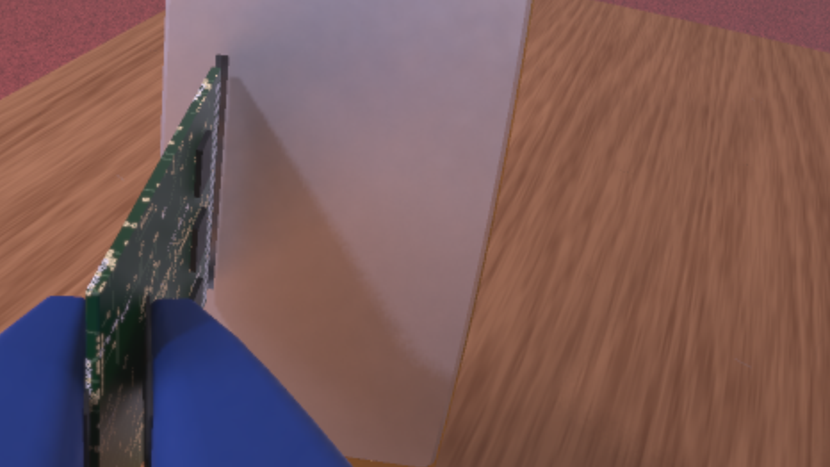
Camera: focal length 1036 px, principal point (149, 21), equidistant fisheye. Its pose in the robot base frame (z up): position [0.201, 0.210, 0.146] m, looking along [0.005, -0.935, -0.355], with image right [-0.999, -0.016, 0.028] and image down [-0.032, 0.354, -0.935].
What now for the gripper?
It's lined up and straight, so slide it straight in.

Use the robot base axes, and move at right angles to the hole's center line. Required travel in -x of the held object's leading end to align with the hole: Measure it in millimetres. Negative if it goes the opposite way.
0.0

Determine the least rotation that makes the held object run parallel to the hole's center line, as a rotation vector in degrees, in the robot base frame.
[0, 0, 0]

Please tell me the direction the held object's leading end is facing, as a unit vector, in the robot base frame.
[-0.25, -0.97, 0.00]
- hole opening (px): (214, 179)
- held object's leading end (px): (209, 191)
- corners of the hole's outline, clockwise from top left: (216, 54), (229, 55), (213, 289), (201, 287)
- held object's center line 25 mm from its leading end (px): (173, 270)
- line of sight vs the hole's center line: 31°
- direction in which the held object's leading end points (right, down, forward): [0.26, -0.34, 0.90]
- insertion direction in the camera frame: [0.27, -0.34, 0.90]
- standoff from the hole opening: 4.4 mm
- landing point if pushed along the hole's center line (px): (214, 179)
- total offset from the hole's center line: 0.0 mm
